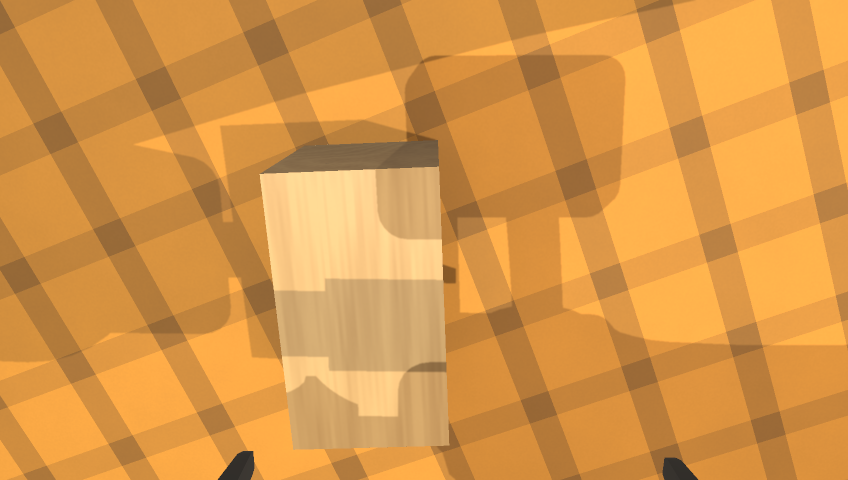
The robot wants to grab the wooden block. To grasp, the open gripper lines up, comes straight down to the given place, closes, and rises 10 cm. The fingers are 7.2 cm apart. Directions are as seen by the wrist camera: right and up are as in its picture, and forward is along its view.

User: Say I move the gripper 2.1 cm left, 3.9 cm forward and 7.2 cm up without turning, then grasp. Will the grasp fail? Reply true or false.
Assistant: true

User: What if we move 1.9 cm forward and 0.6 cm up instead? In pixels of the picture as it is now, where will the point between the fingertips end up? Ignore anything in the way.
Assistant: [452, 399]

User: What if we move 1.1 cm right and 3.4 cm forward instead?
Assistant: [498, 409]

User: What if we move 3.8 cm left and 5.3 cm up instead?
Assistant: [239, 163]
